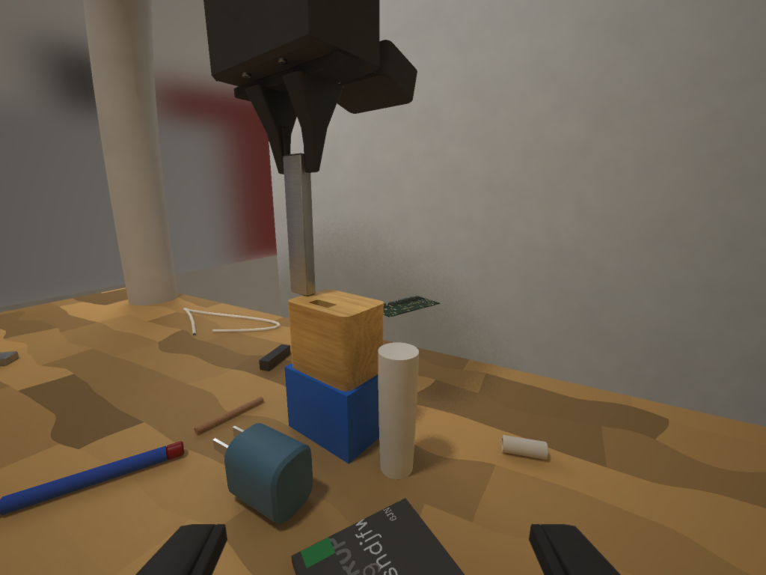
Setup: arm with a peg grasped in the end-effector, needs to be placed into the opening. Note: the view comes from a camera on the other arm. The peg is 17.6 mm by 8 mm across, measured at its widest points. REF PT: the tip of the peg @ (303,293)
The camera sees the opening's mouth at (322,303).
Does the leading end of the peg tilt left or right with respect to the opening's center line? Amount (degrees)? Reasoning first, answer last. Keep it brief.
Leading end at (303,293)
50 mm back along its center line: (299,219)
If it were straight, that would be at (299,219)
The difference has a component of 0.4 px right
At about 1.57 px/mm, that's 0.4 / 1.57 = 0.3 mm
Its rear end leans asin(0.3 / 50) = 0° that way
Answer: 0°

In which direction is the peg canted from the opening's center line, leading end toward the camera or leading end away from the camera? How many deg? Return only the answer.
0°

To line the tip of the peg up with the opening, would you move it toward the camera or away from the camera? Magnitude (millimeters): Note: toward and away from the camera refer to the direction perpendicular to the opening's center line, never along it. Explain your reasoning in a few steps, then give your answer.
Leading end at (303,293), opening at (322,303)
Gap along the axis ≈ 0.2 mm
Pushed straight in, it lands at (303,293)
Its miss has a component of 10.7 px away from the camera
Scale that way ≈ 0.42 px/mm
Offset = 10.7 / 0.42 = 25.5 mm
Answer: toward, 25.5 mm

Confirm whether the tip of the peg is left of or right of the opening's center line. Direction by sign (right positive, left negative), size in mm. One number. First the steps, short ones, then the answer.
Leading end at (303,293), opening at (322,303)
Gap along the axis ≈ 0.2 mm
Pushed straight in, it lands at (303,293)
Its miss has a component of 18.8 px left
Scale that way ≈ 1.55 px/mm
Offset = 18.8 / 1.55 = 12.1 mm
Answer: -12.1

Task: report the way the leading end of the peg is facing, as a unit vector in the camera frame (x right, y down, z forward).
[-0.01, 0.97, 0.25]

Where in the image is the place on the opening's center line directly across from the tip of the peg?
(322,303)
